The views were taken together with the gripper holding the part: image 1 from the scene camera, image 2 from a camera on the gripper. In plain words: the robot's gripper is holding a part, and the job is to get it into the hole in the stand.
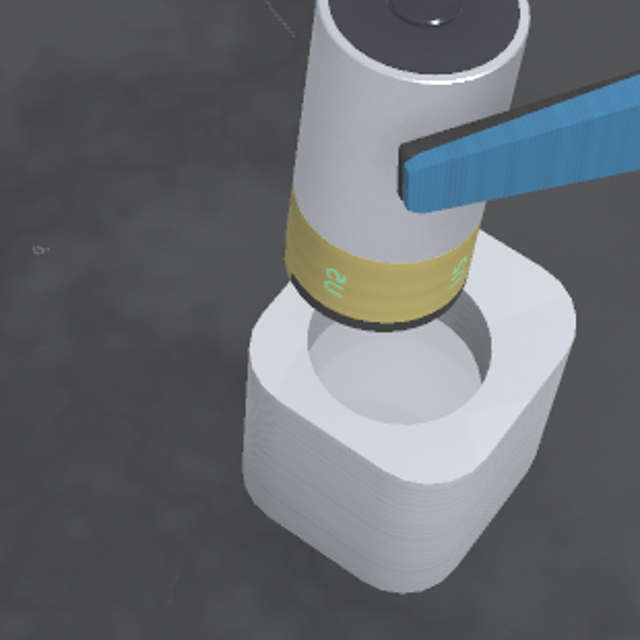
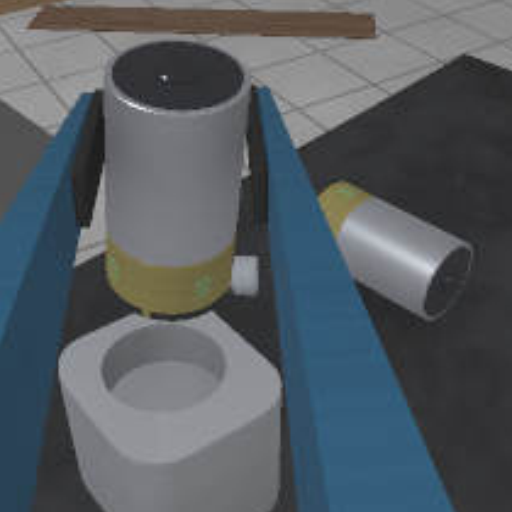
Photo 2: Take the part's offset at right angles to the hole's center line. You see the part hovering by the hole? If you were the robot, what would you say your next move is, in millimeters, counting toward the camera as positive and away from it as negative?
+5 mm

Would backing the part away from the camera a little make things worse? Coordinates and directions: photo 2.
Yes

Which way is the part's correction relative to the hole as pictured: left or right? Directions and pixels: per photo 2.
Left

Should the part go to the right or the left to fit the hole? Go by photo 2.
It should go to the left.

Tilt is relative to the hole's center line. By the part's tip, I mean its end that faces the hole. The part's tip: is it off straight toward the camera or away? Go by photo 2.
Away, by 5°.

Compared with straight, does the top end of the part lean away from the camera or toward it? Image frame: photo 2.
toward

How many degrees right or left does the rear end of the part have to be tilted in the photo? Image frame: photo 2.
5° left.
